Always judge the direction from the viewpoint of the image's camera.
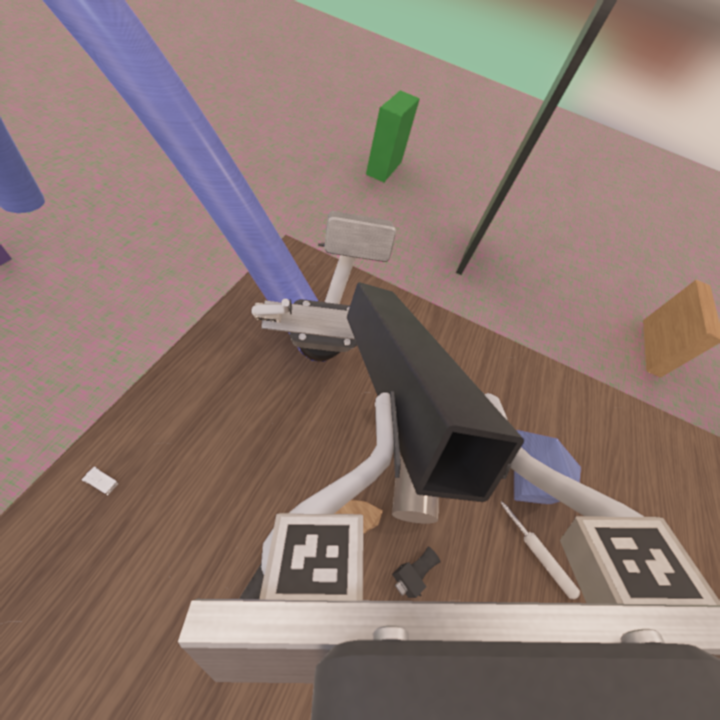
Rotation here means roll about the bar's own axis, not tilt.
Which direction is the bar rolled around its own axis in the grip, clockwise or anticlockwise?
clockwise
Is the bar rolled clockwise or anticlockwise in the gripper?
clockwise
